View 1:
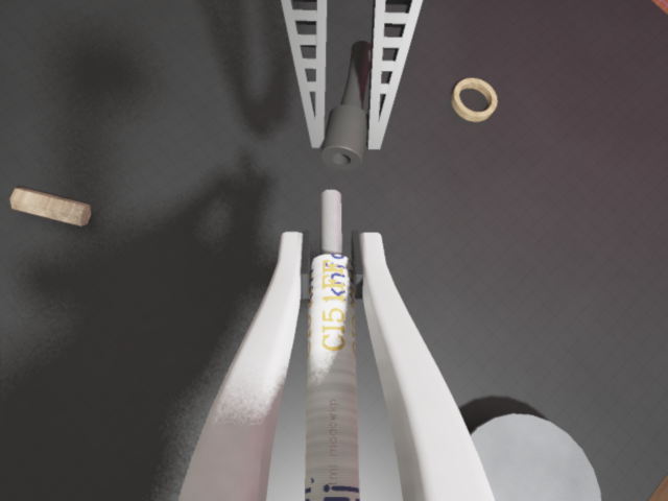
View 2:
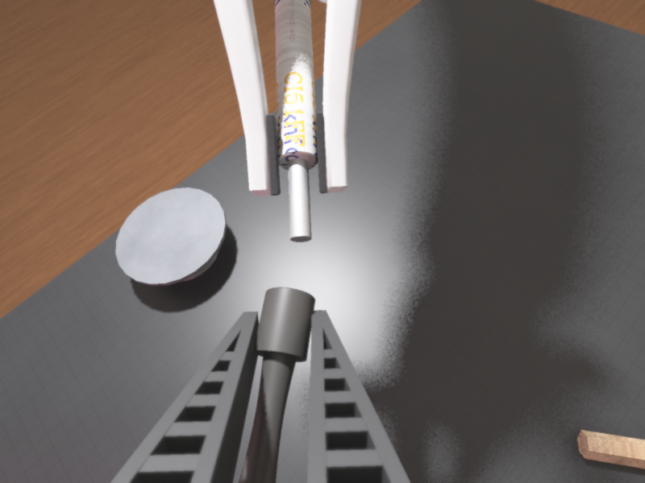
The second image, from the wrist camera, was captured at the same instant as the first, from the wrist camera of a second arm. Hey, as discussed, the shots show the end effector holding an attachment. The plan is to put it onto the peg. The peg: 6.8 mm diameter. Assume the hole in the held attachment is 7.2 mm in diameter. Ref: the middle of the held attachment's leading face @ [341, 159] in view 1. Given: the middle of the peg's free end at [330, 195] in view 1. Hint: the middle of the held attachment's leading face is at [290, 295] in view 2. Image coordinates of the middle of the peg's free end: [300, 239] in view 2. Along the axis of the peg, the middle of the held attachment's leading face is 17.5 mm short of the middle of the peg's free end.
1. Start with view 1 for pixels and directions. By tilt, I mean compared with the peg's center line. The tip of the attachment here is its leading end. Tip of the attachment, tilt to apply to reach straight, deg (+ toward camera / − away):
9°
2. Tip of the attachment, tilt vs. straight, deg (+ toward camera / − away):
-9°
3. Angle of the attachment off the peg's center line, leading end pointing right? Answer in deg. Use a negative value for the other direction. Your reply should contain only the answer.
-11
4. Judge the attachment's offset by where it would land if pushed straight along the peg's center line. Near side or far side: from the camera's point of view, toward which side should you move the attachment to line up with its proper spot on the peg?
Near side
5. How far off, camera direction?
1.3 mm too far from the camera.
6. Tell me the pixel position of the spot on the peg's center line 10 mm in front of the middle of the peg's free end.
[330, 173]
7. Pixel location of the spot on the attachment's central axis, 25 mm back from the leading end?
[352, 103]
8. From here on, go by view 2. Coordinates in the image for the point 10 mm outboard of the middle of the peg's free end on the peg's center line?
[301, 270]
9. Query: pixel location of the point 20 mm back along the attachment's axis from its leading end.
[278, 363]
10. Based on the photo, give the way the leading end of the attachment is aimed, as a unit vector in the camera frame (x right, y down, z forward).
[0.13, -0.89, 0.43]
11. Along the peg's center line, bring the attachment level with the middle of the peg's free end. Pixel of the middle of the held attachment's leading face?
[289, 240]
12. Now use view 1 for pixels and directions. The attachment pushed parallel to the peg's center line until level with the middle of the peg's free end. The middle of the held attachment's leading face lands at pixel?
[341, 198]
